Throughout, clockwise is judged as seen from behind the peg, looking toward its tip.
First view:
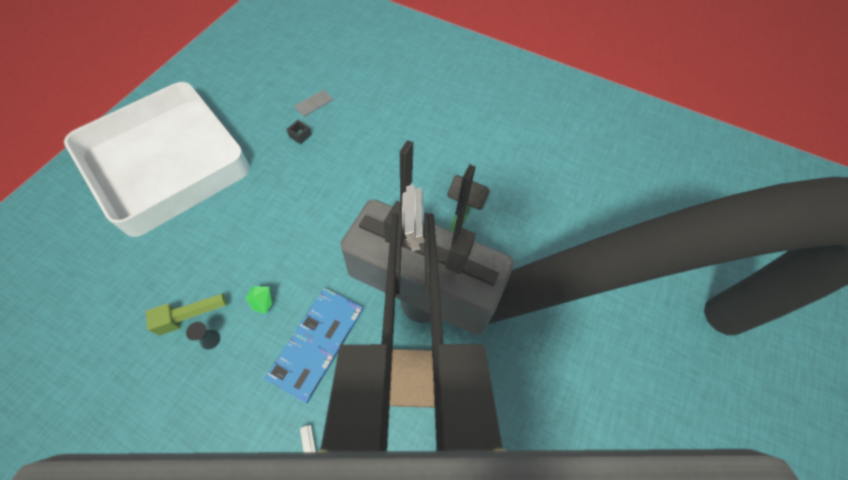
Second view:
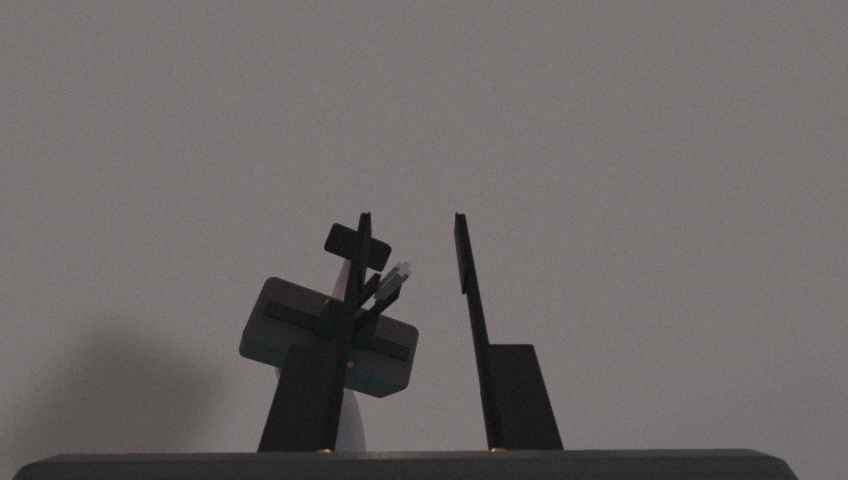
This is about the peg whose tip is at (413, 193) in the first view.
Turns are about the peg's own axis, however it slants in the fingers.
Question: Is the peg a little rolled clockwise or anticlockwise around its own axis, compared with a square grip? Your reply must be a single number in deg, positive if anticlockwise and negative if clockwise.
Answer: 19

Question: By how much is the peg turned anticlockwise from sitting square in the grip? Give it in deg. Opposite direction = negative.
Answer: 19
